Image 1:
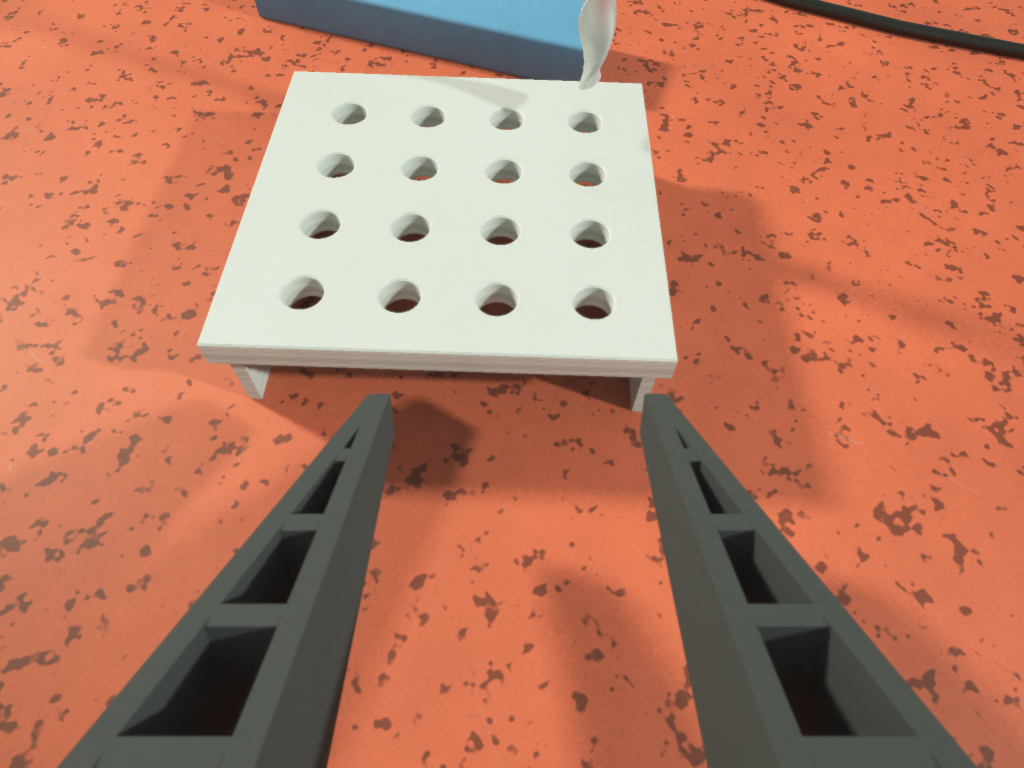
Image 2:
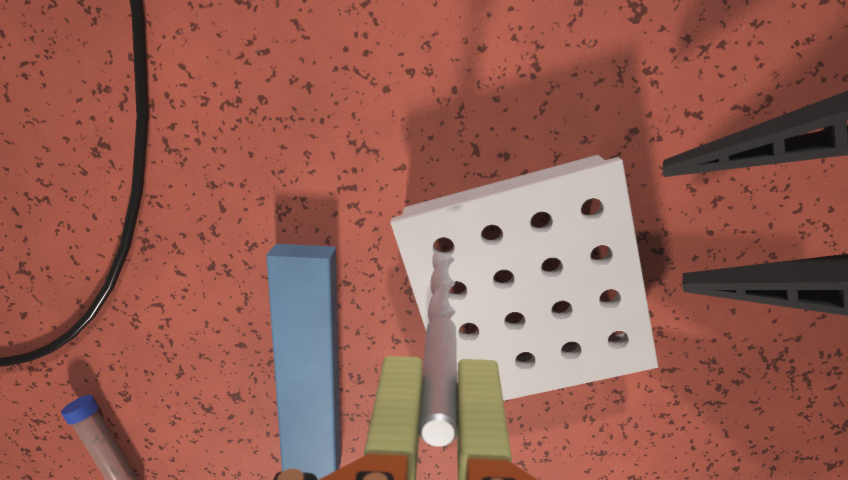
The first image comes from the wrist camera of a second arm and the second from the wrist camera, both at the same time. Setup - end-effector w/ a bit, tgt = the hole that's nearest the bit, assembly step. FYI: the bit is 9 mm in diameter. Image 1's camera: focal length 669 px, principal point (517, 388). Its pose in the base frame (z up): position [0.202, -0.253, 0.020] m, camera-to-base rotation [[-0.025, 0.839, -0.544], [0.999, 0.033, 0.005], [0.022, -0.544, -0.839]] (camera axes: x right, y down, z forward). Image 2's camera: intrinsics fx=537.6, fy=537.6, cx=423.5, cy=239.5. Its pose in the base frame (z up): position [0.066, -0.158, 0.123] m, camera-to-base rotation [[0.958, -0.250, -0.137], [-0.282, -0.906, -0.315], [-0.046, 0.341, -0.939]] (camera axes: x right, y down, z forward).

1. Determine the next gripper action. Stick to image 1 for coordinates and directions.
It's lined up and straight, so push it straight in.
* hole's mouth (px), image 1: (585, 121)
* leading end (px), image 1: (589, 80)
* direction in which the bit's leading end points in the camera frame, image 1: [-0.02, 0.54, 0.84]
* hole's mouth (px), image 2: (443, 247)
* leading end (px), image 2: (443, 257)
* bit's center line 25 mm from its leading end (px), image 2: (442, 283)
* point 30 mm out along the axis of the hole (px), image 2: (442, 275)
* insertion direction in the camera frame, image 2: [0.05, -0.34, 0.94]
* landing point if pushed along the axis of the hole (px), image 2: (443, 247)
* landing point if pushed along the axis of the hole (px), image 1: (585, 121)
